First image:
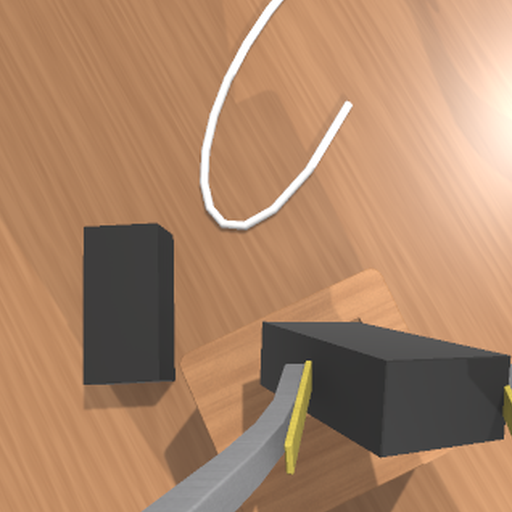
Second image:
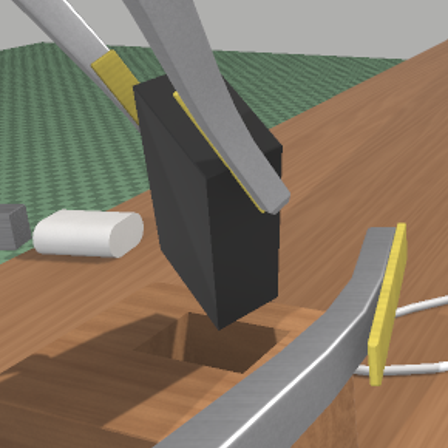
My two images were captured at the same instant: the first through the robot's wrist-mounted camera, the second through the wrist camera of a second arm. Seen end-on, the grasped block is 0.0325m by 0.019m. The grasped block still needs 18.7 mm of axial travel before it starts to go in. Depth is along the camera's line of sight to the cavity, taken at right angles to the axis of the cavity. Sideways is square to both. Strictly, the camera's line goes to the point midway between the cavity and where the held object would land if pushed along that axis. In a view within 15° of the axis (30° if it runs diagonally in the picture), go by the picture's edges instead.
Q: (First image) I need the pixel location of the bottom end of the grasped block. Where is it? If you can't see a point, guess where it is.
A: (310, 351)
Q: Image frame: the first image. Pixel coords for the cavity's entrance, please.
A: (325, 371)
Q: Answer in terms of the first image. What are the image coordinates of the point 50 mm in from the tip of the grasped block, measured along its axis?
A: (399, 384)
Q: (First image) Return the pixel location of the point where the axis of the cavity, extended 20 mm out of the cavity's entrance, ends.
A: (319, 369)
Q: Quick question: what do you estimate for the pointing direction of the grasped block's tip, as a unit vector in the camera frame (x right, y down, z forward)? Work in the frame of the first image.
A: [-0.51, -0.11, 0.85]
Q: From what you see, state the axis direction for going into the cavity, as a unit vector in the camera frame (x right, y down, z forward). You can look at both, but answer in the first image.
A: [0.00, 0.11, 0.99]
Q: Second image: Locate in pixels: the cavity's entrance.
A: (213, 340)
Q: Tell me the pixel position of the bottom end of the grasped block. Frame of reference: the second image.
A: (218, 274)
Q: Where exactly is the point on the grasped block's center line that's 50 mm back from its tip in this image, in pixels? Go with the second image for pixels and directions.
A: (211, 167)
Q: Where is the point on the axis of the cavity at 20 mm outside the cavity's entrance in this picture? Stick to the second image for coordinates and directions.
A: (205, 279)
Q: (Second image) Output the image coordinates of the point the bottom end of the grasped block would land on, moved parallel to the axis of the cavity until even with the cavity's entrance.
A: (226, 330)
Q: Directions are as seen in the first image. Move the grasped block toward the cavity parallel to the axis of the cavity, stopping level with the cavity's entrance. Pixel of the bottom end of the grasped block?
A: (316, 355)
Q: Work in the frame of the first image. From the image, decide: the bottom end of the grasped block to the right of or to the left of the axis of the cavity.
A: left
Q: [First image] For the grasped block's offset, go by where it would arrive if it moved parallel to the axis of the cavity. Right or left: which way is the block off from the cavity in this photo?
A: It's off to the left.
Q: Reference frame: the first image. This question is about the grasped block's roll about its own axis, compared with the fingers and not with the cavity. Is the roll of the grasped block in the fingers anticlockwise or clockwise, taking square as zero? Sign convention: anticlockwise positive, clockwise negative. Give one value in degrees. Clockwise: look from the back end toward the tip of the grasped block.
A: -3.9
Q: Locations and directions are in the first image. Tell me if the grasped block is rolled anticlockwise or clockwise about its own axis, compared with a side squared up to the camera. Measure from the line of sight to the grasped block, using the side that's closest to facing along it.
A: anticlockwise
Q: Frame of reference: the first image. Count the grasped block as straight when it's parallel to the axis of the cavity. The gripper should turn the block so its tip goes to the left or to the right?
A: So the tip goes to the right.
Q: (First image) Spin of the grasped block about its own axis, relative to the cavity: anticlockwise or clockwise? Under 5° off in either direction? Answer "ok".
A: clockwise
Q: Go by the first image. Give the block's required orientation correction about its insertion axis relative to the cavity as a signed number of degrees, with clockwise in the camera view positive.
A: -25.4°
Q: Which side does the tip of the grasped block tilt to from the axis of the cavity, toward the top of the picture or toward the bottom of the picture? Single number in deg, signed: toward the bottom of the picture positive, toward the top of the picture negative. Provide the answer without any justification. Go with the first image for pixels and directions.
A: -12.0
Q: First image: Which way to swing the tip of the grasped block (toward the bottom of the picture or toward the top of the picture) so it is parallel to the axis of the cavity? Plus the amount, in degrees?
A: down, 12.0°
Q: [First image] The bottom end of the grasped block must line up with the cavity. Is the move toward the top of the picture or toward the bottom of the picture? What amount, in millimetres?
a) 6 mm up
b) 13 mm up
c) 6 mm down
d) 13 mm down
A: c
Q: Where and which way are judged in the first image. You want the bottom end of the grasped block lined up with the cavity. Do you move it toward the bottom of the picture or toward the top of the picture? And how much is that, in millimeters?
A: down, 6 mm
